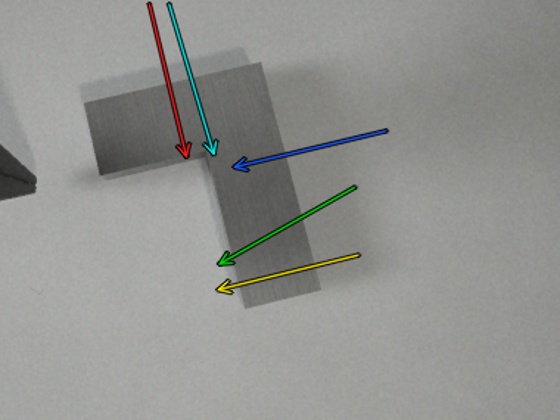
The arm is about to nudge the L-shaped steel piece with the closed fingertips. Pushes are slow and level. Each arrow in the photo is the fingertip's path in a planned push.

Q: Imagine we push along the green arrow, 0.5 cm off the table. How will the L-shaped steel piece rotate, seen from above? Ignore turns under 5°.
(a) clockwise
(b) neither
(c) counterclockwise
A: a
